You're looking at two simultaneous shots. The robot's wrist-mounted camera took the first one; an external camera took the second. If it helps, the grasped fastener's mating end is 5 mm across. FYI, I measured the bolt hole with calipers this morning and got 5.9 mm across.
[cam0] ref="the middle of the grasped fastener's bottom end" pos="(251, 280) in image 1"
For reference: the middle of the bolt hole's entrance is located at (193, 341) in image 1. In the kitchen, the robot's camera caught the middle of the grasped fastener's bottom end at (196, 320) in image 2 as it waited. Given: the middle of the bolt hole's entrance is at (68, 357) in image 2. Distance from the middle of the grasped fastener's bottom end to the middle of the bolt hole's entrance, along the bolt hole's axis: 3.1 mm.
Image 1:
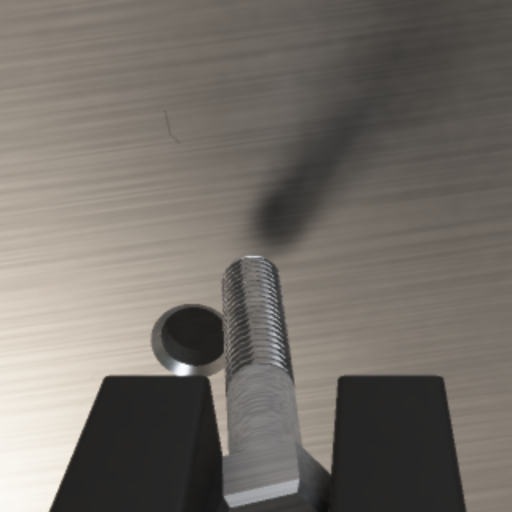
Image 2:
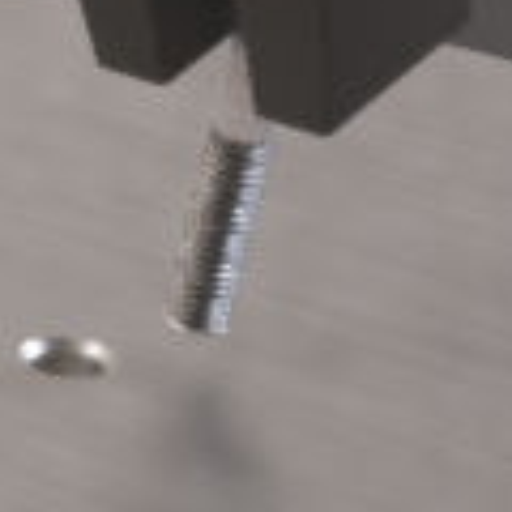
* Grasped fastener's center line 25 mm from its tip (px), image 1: (267, 467)
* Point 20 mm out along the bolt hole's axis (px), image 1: (153, 488)
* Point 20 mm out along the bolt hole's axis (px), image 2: (95, 113)
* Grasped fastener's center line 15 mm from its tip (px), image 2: (239, 148)
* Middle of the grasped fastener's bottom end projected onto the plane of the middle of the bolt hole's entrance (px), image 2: (191, 357)
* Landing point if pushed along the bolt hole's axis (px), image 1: (254, 262)
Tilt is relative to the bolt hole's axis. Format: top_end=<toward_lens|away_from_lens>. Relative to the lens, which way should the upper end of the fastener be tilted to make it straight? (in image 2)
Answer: top_end=away_from_lens
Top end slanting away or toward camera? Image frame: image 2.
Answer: toward
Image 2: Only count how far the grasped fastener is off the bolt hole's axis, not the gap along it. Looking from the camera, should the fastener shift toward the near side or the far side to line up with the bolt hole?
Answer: Near side
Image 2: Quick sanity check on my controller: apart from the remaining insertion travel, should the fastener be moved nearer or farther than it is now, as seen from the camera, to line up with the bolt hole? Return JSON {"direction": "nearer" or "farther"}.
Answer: {"direction": "nearer"}
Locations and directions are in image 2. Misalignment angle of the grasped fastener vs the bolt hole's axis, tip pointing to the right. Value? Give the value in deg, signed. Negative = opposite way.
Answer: -6
